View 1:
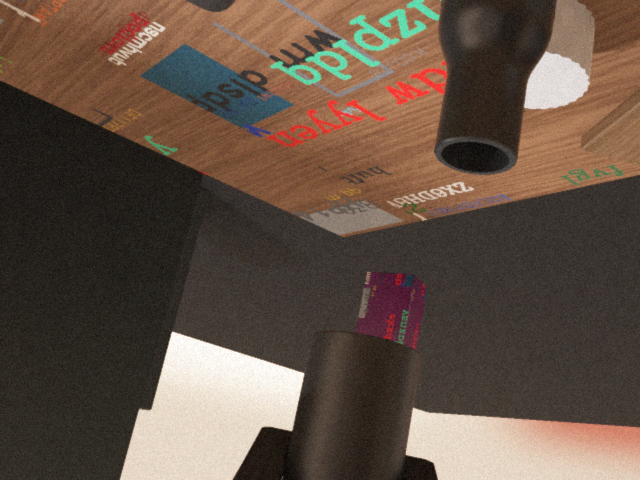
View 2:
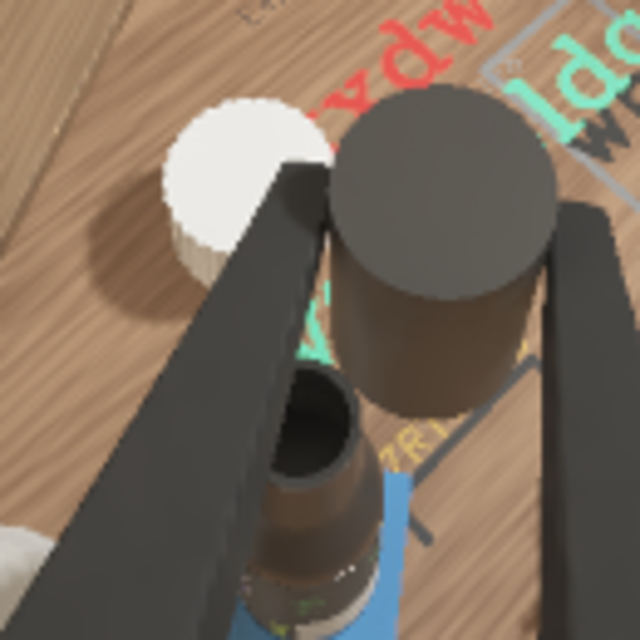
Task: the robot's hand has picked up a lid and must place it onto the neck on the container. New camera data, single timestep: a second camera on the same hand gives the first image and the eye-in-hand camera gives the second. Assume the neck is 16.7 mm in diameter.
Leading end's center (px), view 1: (366, 345)
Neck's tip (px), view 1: (474, 157)
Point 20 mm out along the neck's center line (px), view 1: (461, 249)
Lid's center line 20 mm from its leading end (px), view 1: (346, 455)
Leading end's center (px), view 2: (426, 321)
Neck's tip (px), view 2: (298, 421)
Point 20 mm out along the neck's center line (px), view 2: (295, 366)
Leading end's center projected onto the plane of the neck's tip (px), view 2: (409, 446)
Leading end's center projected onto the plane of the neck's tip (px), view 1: (403, 142)
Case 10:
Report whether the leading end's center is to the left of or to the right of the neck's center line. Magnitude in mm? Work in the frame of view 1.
Left, 14.6 mm
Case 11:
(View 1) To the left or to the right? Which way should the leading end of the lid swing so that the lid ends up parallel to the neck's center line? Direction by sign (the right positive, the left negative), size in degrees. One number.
0.0
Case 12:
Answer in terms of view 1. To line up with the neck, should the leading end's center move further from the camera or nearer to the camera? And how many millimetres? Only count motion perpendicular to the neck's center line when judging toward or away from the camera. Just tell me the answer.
Further, 2.2 mm
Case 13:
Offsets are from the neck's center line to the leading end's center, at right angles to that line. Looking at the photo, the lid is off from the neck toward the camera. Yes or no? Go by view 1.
Yes
